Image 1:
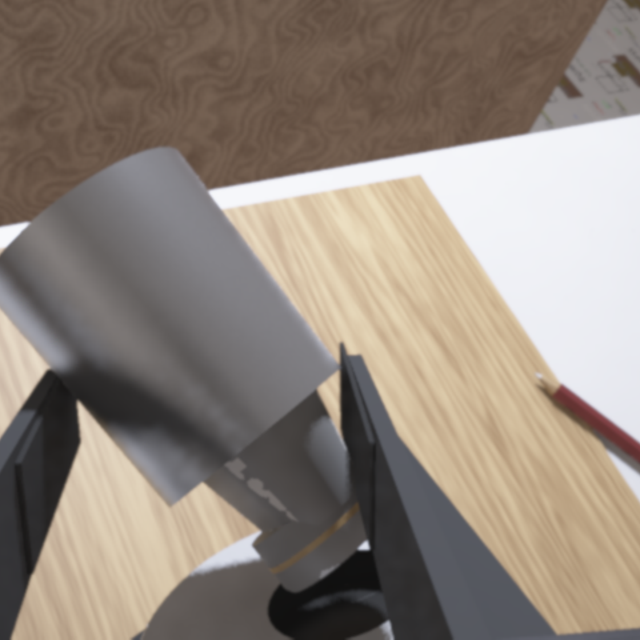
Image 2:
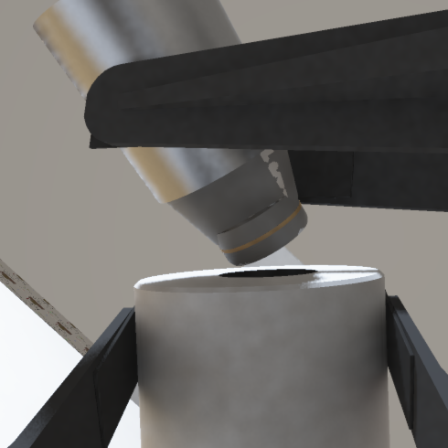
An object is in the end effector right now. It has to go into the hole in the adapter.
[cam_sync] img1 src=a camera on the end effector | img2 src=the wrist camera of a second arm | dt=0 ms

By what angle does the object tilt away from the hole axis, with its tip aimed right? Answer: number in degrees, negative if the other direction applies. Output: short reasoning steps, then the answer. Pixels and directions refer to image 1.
Tip at (344, 545)
50 mm back along its center line: (142, 292)
If it were straight, that would be at (267, 233)
The difference has a component of 143.7 px left
At about 6.86 px/mm, that's 143.7 / 6.86 = 20.9 mm
Its back end leans asin(20.9 / 50) = 25° that way, so its tip points right
=> 25
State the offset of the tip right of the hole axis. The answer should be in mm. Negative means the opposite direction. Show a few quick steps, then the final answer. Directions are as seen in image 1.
Tip at (344, 545), hole at (341, 592)
Gap along the axis ≈ 7.5 mm
Pushed straight in, it lands at (354, 587)
Its miss has a component of 14.5 px right
Scale that way ≈ 6.49 px/mm
Offset = 14.5 / 6.49 = 2.2 mm
=> 2.2
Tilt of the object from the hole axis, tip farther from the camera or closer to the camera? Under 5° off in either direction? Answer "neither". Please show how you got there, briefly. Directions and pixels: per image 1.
If it were straight, the object would be seen about 60° from end-on
It's seen about 81° from end-on
Its back end leans 81 - 60 = 21° farther from the camera, so its tip points closer to the camera
=> Closer
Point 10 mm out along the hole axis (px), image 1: (327, 536)
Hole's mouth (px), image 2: (268, 272)
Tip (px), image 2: (270, 240)
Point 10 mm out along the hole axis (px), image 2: (266, 230)
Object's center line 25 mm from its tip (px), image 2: (214, 150)
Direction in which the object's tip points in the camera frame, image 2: [0.46, 0.83, 0.32]
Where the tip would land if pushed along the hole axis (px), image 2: (271, 272)
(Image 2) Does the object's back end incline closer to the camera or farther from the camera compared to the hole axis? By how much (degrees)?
16° closer
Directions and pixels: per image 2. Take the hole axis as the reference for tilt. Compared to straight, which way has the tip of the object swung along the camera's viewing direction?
Away from the camera
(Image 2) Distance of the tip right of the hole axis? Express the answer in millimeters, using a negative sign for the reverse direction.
0.6
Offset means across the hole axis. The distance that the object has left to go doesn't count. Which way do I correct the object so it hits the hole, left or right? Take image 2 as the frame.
left
